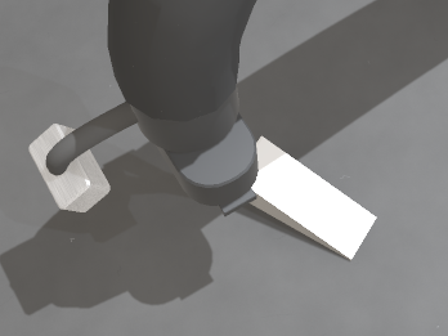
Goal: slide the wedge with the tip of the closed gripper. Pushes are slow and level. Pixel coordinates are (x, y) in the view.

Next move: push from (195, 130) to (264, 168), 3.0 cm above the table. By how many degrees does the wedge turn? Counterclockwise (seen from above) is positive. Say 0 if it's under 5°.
0
